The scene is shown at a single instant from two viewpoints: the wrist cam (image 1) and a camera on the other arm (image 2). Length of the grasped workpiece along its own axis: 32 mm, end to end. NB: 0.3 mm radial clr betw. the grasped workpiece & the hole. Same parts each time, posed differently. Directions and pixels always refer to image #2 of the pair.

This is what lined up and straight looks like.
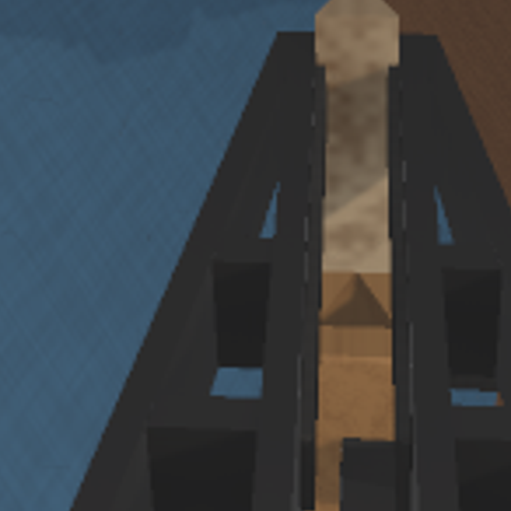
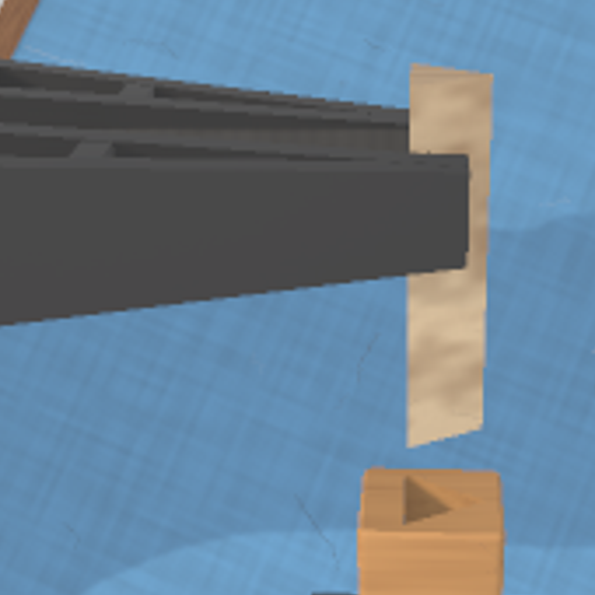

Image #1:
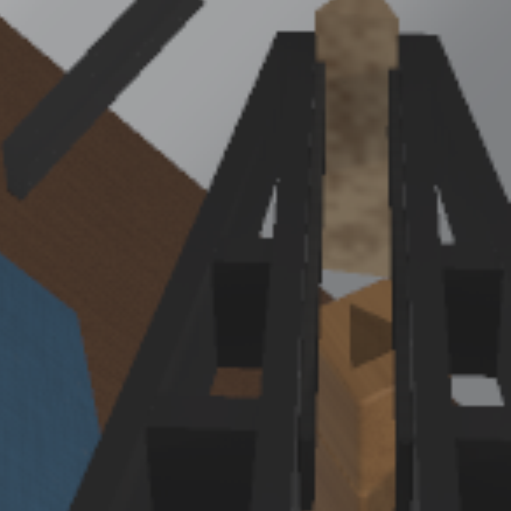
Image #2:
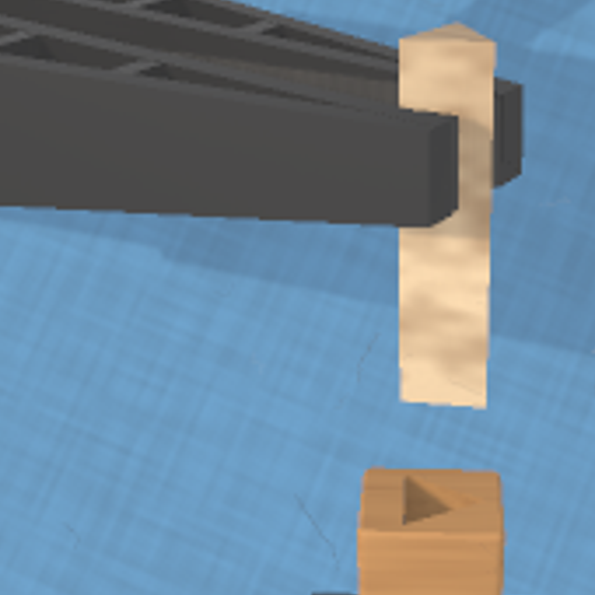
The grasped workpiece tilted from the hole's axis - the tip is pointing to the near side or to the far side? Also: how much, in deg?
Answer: 0°
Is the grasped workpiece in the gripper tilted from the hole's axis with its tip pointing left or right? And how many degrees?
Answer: 0°
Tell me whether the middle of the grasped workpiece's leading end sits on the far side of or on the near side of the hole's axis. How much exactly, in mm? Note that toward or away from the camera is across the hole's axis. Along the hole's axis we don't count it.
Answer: Far side, 0.9 mm
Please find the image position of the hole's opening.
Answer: [431, 499]

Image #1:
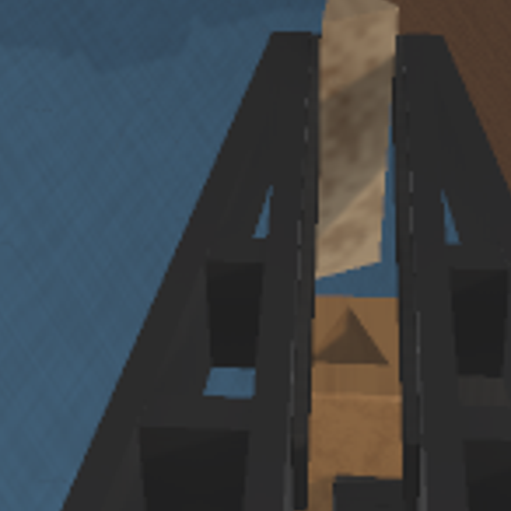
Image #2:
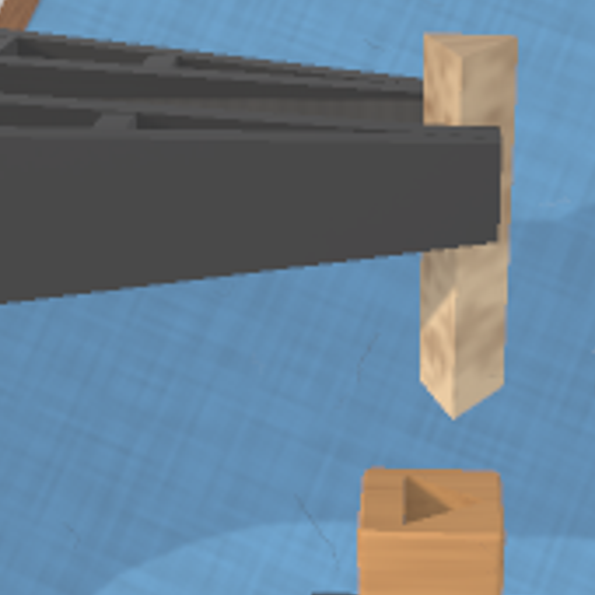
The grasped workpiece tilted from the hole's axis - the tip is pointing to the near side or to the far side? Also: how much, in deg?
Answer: Far side, 3°
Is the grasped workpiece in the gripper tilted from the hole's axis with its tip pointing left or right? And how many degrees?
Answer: 0°
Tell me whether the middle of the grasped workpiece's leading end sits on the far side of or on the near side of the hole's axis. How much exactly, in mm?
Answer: Far side, 1.2 mm
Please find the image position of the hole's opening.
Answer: [431, 499]

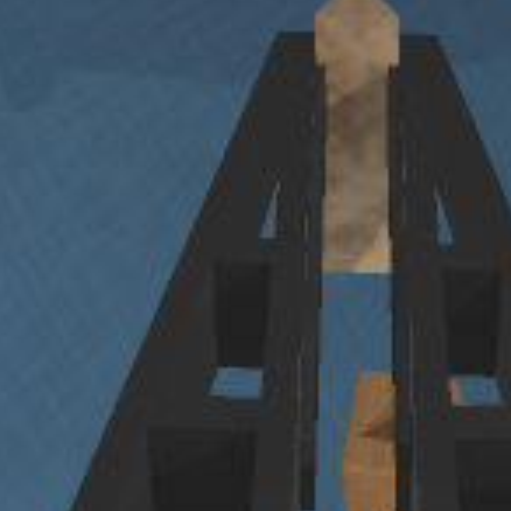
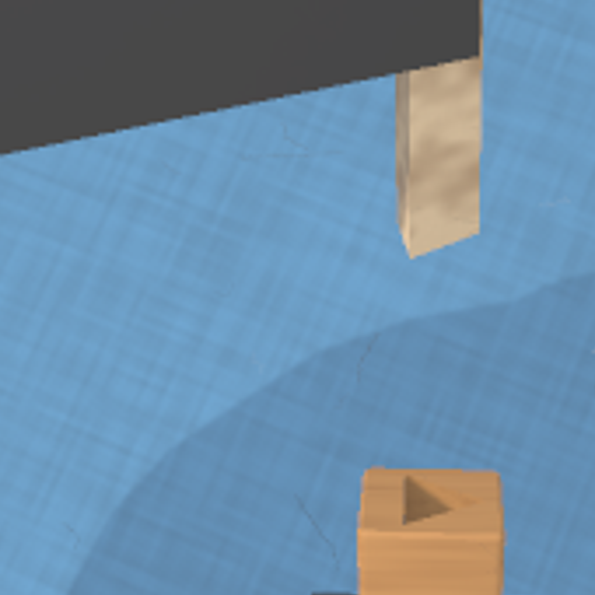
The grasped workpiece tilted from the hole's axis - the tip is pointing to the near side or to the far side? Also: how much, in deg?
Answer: Far side, 5°
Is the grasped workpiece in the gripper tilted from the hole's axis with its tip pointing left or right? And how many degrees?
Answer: Right, 1°
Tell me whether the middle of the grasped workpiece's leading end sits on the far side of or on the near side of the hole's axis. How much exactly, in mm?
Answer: Far side, 2.8 mm
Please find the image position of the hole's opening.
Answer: [431, 499]

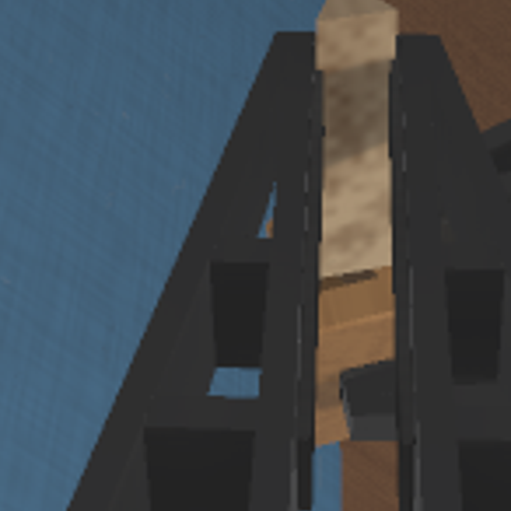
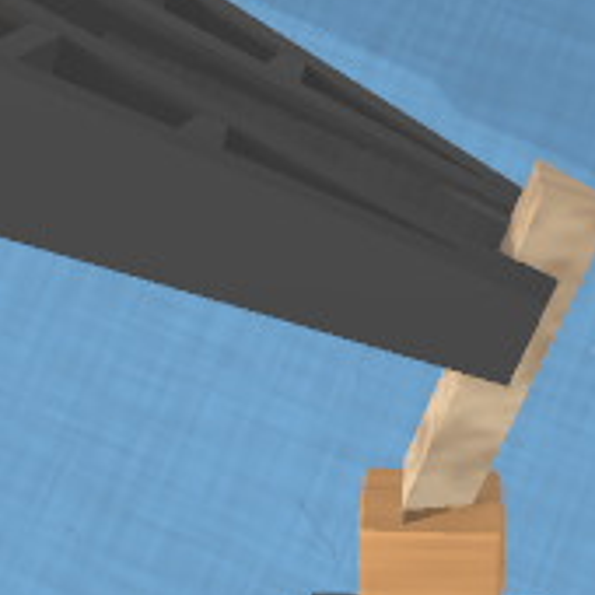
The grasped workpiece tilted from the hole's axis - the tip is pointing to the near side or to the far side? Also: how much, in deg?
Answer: Far side, 8°
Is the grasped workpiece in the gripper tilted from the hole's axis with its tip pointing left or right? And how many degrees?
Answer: Left, 19°
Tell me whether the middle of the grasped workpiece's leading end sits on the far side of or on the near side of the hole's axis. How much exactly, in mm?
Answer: Near side, 1.9 mm
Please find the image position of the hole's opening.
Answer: [431, 499]
